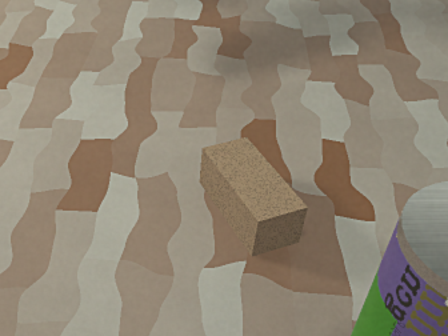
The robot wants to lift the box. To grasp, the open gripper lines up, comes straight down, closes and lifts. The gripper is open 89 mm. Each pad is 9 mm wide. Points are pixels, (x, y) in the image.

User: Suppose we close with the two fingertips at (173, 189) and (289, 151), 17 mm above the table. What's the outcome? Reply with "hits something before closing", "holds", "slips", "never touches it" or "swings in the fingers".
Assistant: holds
